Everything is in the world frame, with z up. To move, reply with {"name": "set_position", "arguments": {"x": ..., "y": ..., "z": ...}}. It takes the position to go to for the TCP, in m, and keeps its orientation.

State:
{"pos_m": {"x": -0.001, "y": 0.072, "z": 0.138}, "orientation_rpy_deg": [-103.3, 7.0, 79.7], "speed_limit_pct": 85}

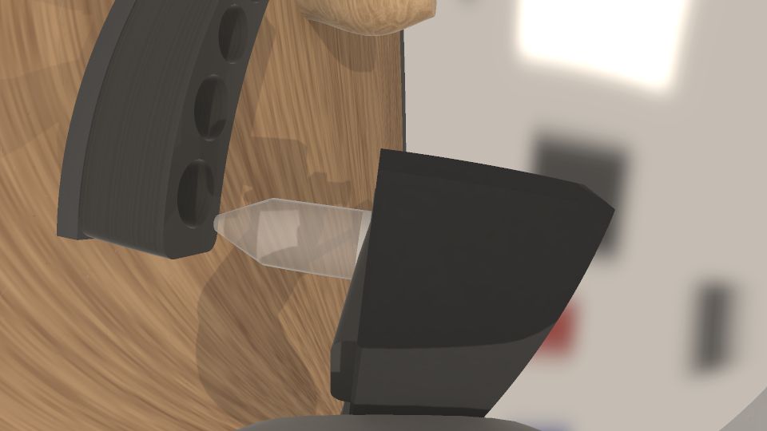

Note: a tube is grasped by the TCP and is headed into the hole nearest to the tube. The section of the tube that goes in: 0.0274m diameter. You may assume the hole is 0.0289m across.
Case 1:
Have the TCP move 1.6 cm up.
{"name": "set_position", "arguments": {"x": -0.001, "y": 0.072, "z": 0.154}}
